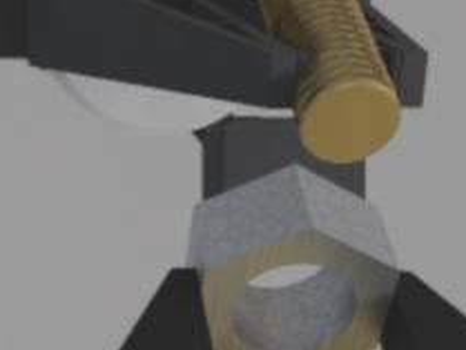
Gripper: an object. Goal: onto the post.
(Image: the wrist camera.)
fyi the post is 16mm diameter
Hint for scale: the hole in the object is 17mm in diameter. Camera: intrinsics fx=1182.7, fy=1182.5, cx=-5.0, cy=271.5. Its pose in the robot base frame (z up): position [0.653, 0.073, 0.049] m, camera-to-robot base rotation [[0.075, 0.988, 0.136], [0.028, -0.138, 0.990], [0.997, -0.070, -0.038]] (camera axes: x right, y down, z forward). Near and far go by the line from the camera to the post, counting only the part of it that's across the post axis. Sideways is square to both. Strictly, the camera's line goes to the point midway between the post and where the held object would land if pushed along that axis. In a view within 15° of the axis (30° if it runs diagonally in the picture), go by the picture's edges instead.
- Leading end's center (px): (277, 244)
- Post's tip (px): (350, 124)
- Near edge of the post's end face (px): (341, 88)
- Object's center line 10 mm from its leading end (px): (288, 292)
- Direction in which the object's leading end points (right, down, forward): [0.02, -0.67, 0.74]
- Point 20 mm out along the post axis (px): (379, 206)
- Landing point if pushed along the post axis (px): (254, 152)
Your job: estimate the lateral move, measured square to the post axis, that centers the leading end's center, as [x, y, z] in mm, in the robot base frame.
[-3.3, -2.8, 14.4]
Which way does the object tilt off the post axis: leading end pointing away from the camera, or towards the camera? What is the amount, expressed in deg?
0 degrees
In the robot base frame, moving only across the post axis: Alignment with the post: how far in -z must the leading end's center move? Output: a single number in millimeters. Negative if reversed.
-14.4
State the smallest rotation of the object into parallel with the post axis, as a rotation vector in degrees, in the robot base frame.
[0, 0, 0]
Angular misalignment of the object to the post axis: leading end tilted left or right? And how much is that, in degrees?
0 degrees
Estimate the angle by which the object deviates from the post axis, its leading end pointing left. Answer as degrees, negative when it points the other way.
0
